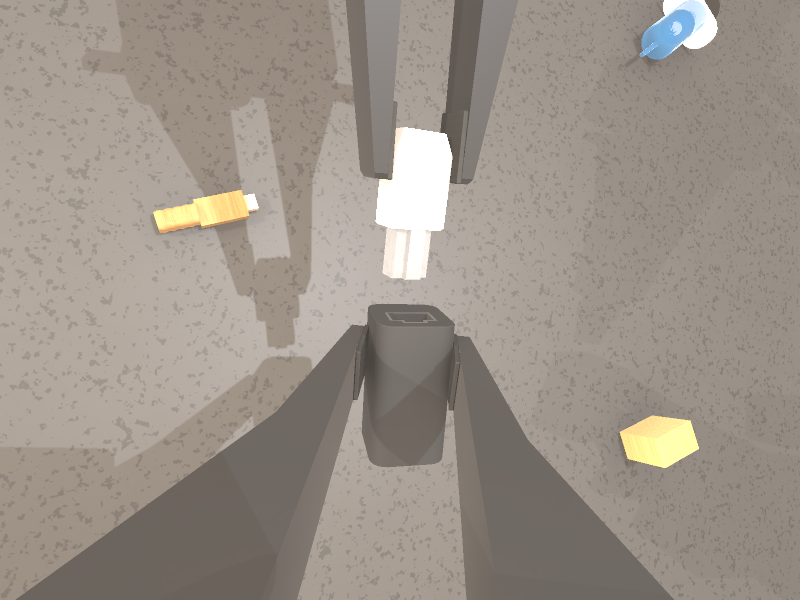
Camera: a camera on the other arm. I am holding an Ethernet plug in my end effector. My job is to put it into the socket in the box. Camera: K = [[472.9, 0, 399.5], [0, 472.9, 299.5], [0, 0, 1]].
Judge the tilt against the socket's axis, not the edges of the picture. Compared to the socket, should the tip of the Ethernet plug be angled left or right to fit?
Right.

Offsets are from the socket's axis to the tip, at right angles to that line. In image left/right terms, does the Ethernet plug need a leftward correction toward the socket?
No

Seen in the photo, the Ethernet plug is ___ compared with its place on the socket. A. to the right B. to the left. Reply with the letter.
B

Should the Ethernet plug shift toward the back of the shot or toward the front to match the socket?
Toward the front

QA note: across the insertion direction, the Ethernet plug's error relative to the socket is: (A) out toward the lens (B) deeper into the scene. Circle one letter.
B
